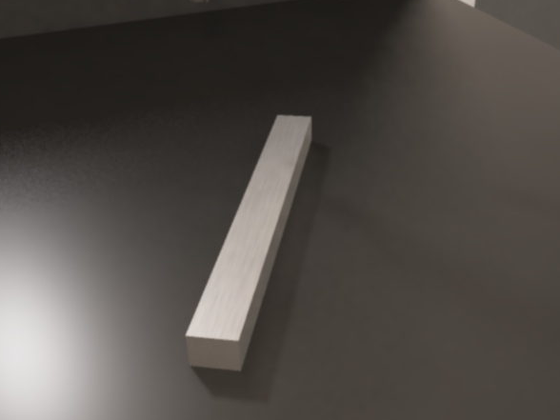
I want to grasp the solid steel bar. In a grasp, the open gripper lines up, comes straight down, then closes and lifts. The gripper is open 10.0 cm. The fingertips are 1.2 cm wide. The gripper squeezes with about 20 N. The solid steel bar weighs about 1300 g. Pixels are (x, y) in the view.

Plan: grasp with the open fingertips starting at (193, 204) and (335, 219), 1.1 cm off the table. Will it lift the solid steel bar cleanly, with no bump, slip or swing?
Yes.
